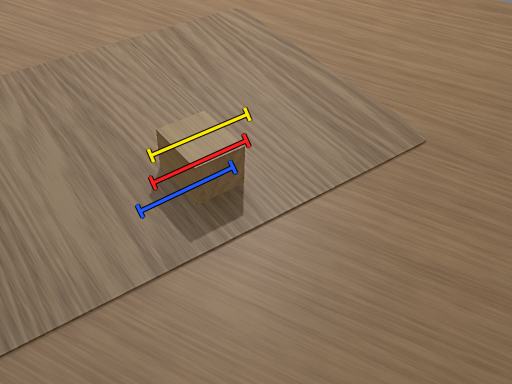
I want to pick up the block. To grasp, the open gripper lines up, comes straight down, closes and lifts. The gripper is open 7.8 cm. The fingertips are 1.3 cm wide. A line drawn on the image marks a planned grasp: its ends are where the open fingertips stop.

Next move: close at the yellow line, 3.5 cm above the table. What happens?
The fingers miss it, and close on air.

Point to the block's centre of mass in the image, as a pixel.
(200, 156)
